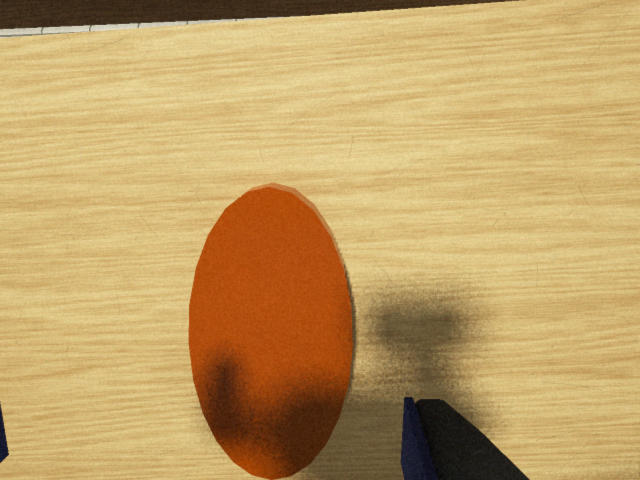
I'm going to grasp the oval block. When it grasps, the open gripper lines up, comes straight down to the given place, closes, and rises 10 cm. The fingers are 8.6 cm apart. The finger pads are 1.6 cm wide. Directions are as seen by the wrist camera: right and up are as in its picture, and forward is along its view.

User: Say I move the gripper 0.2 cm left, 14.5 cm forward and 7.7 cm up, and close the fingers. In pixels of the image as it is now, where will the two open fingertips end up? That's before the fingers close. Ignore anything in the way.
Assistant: (184, 167) and (350, 168)

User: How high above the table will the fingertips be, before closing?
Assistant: 0.4 cm

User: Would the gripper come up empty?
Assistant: Yes.

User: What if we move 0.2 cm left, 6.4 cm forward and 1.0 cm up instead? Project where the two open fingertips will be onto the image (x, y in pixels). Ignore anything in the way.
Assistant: (118, 324) and (363, 328)

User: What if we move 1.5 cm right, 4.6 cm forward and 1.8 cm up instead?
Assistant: (148, 309) and (423, 313)
